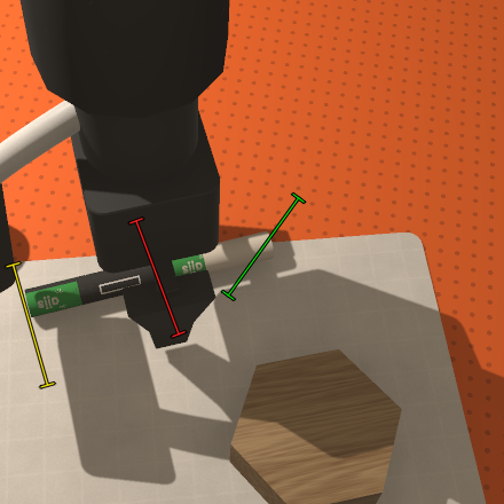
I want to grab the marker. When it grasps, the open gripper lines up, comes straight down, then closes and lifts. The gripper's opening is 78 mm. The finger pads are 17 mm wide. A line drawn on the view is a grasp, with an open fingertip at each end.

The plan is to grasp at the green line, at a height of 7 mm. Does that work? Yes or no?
No
